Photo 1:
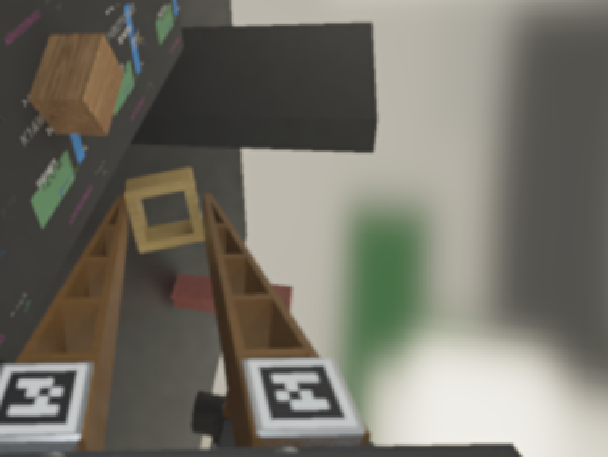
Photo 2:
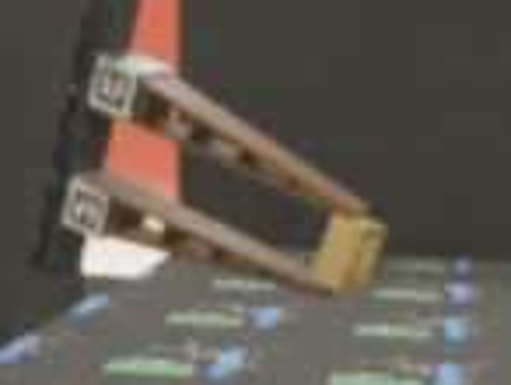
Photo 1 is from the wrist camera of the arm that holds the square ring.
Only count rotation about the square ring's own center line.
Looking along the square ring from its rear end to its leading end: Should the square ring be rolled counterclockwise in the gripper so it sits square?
No
